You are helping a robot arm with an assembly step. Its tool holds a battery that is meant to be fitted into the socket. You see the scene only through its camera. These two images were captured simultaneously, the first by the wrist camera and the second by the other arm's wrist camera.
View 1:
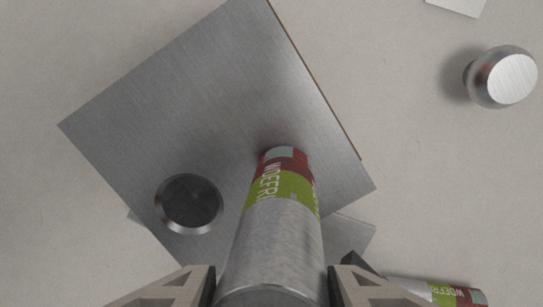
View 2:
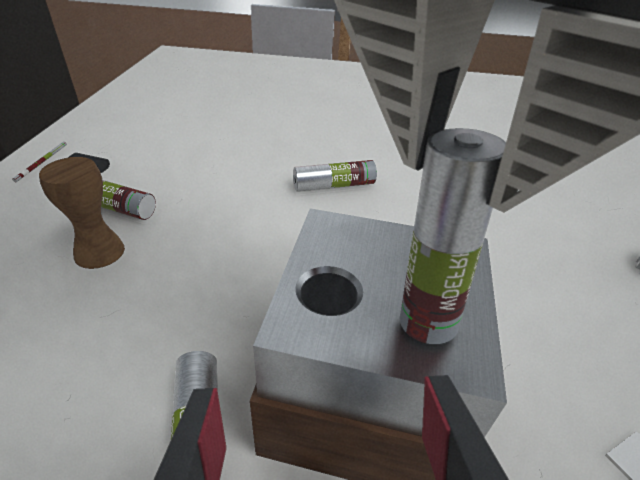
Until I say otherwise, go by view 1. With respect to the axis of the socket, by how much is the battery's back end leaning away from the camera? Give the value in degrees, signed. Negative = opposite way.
1

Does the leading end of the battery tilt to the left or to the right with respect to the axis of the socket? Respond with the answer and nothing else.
right

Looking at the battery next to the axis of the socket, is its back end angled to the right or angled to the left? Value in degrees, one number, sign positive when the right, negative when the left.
-4

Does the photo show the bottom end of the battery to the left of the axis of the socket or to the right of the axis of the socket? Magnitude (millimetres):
right, 32 mm

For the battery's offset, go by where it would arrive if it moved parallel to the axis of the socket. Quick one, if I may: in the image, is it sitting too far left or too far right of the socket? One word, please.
right

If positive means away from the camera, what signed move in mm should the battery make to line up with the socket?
+23 mm

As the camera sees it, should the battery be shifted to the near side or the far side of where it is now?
the far side
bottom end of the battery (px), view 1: (285, 172)
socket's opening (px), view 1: (189, 205)
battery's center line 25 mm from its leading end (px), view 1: (281, 205)
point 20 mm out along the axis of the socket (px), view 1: (174, 234)
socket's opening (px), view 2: (329, 289)
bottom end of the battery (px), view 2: (428, 322)
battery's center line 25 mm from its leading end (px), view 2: (439, 270)
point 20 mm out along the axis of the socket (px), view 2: (332, 251)
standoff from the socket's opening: 2 mm
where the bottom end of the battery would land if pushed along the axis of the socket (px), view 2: (427, 325)
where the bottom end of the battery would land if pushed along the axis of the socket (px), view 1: (284, 171)

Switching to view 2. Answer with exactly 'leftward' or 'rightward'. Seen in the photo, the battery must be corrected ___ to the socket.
leftward

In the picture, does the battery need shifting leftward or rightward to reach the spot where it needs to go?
It needs shifting leftward.
